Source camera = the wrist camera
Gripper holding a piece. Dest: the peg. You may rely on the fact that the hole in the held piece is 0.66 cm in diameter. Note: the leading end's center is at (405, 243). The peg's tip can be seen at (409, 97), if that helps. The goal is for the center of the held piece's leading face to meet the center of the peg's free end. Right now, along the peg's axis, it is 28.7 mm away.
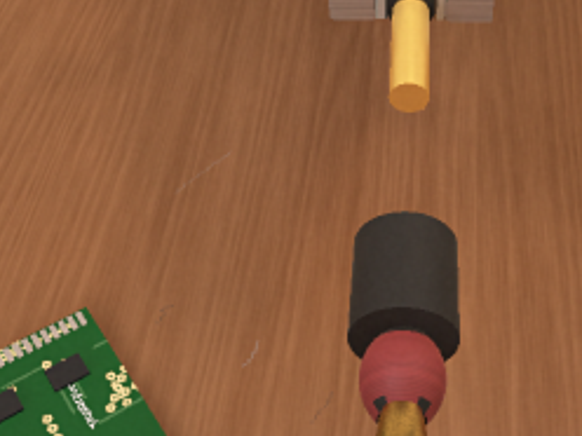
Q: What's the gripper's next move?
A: It's lined up and straight, so push it straight on.

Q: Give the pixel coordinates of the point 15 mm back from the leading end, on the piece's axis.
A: (403, 339)

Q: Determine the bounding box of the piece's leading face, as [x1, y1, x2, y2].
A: [354, 210, 457, 274]

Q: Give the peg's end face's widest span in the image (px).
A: 40

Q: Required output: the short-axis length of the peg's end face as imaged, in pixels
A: 29

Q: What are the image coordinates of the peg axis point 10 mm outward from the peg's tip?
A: (407, 144)

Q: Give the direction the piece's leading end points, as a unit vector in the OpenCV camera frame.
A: [0.02, -0.65, 0.76]

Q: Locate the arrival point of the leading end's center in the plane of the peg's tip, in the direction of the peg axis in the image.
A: (409, 97)

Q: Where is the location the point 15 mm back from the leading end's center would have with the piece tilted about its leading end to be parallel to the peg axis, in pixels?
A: (403, 339)
